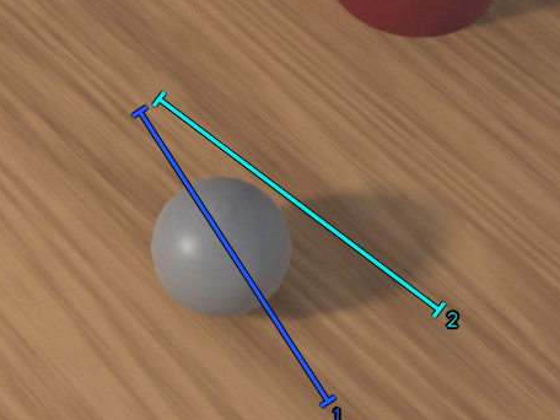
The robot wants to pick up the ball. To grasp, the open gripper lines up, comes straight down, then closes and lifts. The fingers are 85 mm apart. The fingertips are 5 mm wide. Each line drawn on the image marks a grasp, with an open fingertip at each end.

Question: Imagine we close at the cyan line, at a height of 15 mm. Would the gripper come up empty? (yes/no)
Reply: yes
